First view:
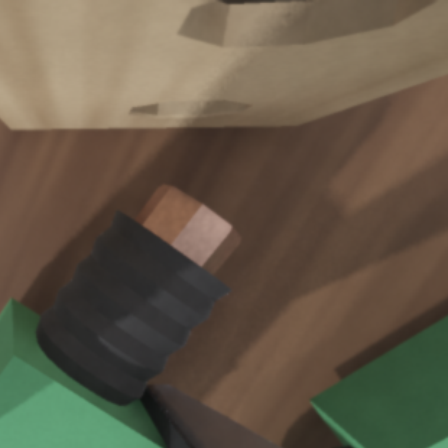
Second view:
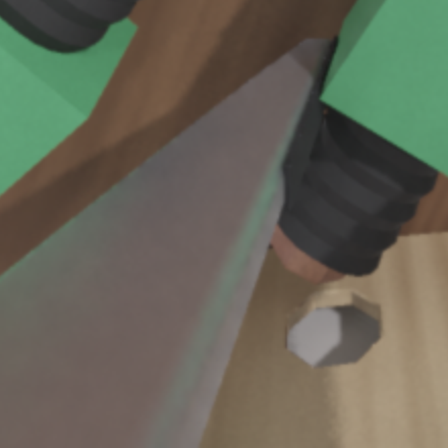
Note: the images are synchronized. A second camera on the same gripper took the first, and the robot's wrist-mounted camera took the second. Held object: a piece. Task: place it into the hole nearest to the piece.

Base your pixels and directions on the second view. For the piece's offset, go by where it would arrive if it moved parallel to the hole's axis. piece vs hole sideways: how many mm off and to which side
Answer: 4 mm, left
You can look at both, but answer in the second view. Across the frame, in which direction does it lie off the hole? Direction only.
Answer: left
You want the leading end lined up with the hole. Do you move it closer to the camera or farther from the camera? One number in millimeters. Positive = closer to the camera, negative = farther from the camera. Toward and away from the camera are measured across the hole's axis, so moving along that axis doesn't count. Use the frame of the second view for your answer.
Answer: 2
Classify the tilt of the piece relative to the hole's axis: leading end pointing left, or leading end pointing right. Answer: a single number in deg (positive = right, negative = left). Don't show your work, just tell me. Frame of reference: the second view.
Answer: -33
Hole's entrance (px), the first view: (187, 110)
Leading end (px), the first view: (202, 210)
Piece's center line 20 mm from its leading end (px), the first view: (117, 318)
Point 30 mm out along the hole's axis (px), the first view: (162, 321)
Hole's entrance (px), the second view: (334, 325)
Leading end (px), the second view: (306, 249)
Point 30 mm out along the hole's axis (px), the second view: (331, 161)
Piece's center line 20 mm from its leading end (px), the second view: (374, 151)
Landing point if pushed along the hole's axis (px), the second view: (308, 319)
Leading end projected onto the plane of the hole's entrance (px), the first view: (215, 111)
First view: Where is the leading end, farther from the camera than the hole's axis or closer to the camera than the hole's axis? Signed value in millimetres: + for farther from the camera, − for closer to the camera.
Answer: 2
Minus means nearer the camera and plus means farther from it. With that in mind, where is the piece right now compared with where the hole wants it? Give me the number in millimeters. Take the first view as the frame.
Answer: +2 mm
